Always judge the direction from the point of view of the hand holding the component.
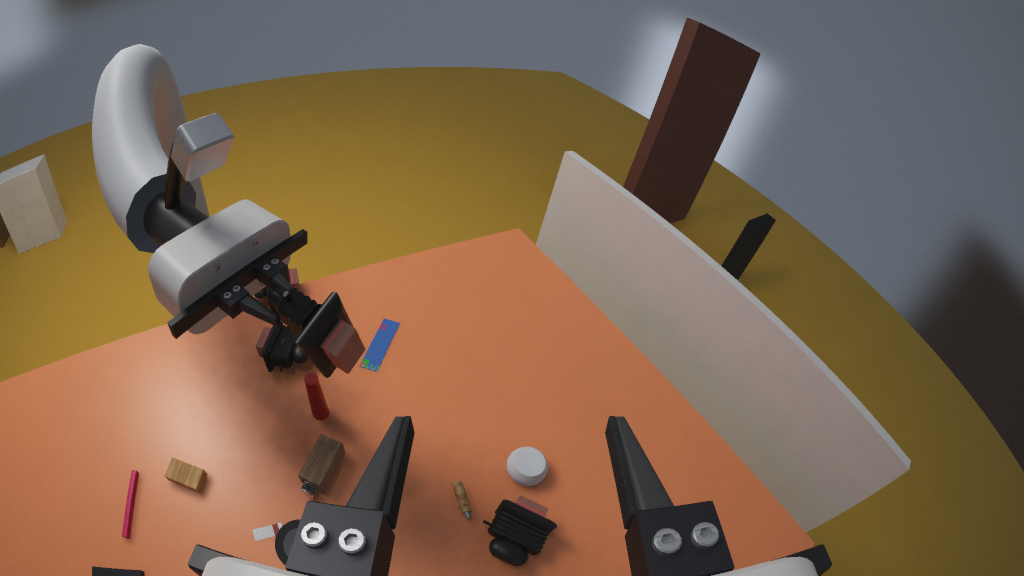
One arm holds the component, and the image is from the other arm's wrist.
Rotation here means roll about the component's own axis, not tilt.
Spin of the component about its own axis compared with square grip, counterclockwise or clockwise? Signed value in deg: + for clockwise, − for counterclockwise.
21
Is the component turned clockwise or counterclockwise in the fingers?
clockwise
